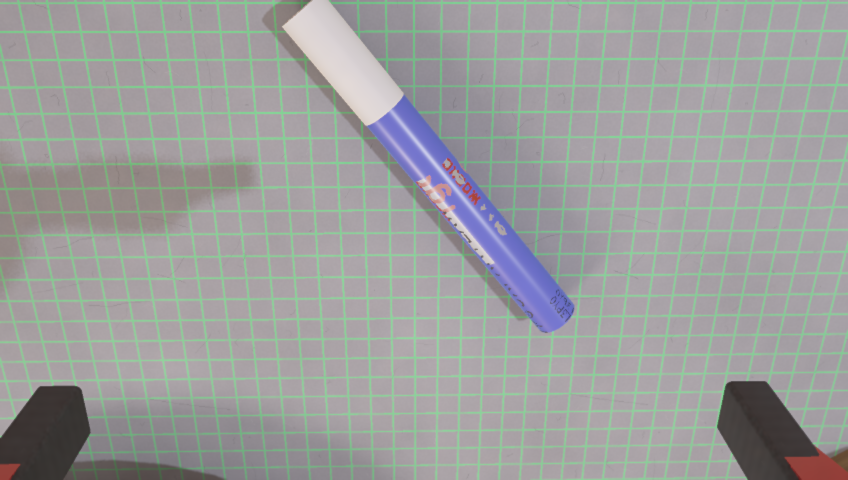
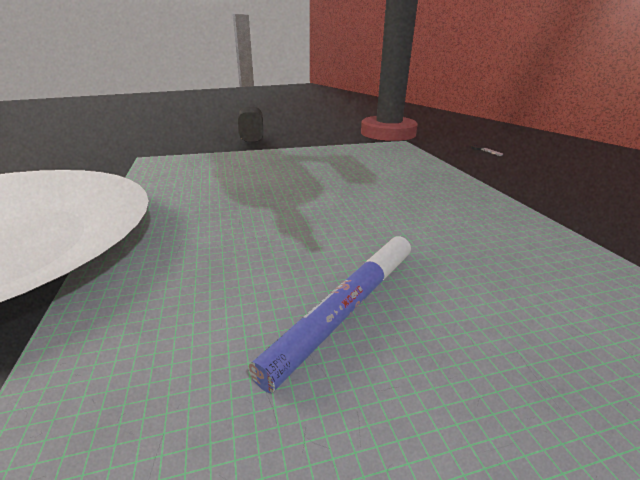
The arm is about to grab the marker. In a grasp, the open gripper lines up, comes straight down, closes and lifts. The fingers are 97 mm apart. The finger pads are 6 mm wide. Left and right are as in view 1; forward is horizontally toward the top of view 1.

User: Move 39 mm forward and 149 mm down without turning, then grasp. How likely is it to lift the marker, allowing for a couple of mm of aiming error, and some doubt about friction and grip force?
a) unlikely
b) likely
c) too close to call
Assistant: c
